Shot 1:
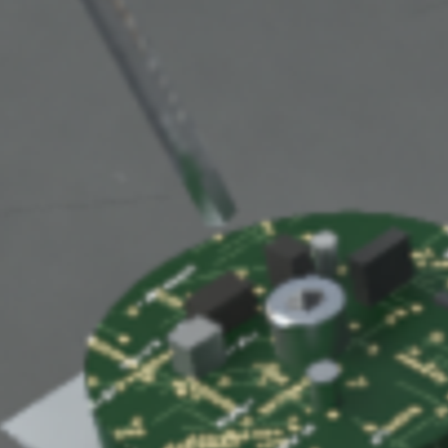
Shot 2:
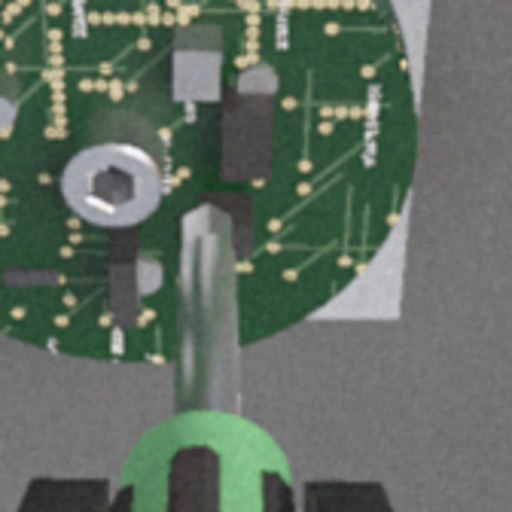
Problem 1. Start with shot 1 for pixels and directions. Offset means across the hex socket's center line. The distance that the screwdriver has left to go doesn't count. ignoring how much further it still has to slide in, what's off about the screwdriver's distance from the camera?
it's too far
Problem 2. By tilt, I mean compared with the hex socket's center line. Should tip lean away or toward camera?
toward
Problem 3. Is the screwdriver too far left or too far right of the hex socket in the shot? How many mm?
Left, 10.3 mm
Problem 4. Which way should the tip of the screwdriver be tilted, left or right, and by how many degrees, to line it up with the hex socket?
Left, 14 degrees
